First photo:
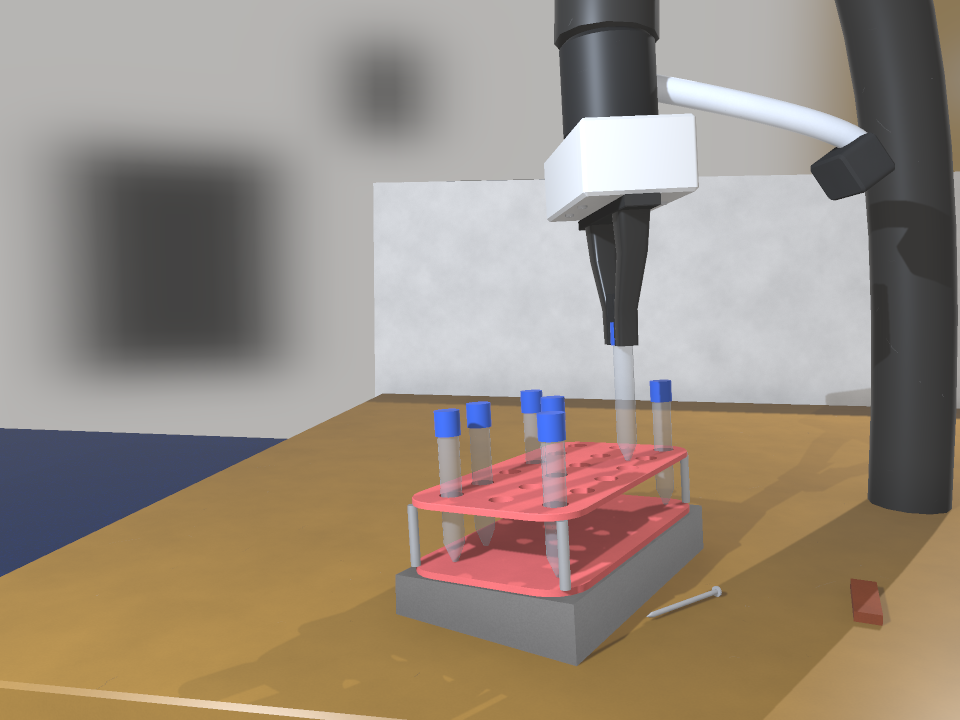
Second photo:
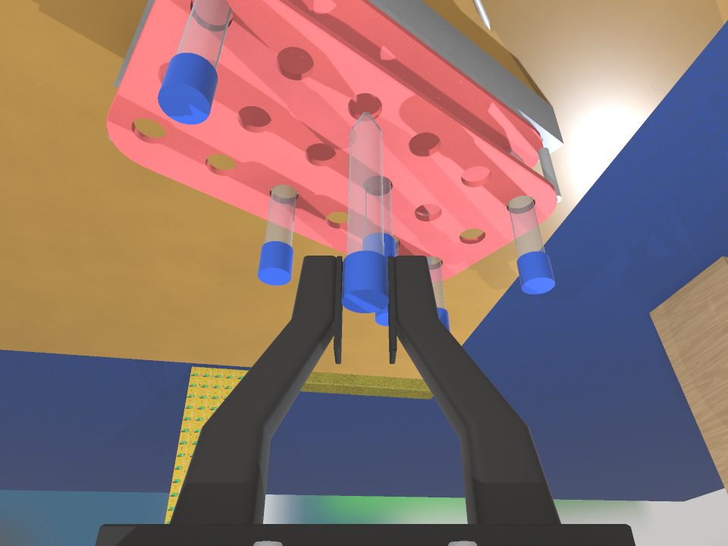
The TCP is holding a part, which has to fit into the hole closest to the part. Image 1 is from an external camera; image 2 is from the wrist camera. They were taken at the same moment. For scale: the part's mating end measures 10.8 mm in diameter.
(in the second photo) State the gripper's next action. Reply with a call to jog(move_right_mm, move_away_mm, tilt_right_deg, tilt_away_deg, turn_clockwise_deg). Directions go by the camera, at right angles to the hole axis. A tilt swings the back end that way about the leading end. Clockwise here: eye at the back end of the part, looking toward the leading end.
jog(-0.4, 0.4, 0, 0, 0)
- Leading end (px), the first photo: (627, 460)
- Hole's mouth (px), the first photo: (627, 467)
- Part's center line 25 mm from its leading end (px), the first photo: (625, 415)
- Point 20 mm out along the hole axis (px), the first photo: (625, 431)
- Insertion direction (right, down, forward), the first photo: [0.06, 1.00, 0.05]
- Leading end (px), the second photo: (366, 114)
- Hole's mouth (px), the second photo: (365, 107)
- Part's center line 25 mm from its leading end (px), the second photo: (365, 165)
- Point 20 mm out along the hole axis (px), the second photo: (364, 146)
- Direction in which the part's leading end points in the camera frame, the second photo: [0.00, -0.84, 0.55]
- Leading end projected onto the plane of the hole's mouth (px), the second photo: (366, 106)
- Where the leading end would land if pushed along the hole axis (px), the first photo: (628, 467)

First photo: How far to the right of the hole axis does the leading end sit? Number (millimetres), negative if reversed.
0.5
